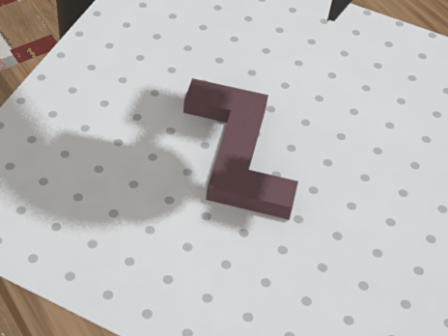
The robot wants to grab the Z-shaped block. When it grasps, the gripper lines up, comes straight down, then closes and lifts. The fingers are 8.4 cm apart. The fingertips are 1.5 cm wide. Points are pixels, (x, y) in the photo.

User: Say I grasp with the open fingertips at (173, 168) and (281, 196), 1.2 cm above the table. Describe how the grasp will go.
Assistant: A finger hits the Z-shaped block on the way in.
